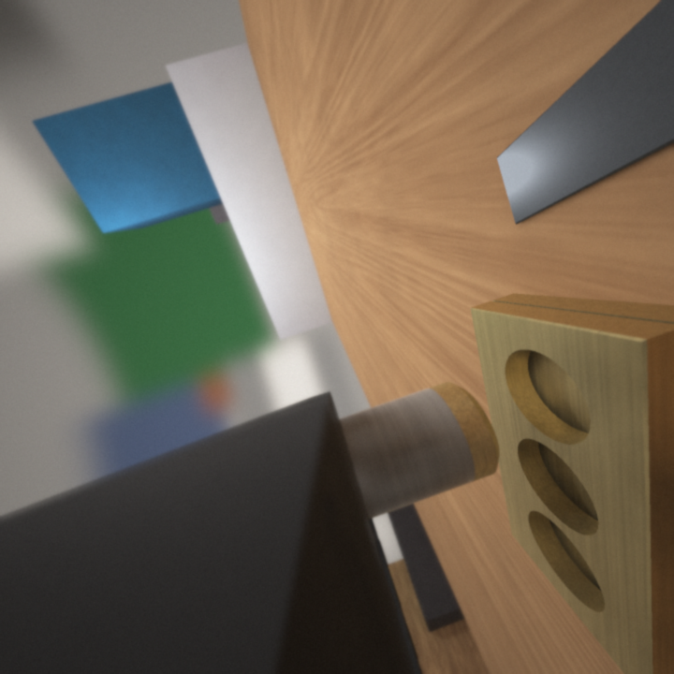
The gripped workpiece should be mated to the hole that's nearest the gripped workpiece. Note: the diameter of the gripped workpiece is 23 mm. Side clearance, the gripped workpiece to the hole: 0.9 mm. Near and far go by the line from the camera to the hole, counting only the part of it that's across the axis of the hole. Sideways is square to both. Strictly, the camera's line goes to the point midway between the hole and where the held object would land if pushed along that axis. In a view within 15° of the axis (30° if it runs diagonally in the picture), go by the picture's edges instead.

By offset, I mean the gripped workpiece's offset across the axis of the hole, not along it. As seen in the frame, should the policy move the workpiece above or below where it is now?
Above

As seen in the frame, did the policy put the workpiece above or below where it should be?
Below

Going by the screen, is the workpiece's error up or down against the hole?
The error is down on the screen.
